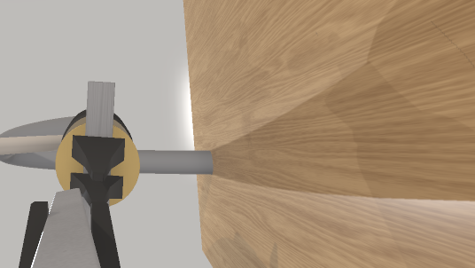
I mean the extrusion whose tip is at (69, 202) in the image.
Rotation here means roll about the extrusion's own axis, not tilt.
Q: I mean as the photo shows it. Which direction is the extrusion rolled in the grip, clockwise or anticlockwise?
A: anticlockwise
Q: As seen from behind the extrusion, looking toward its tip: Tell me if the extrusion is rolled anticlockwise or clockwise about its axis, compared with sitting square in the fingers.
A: anticlockwise
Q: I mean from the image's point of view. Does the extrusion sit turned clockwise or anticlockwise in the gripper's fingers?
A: anticlockwise
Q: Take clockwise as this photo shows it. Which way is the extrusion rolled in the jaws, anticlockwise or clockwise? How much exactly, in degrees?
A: anticlockwise, 11 degrees
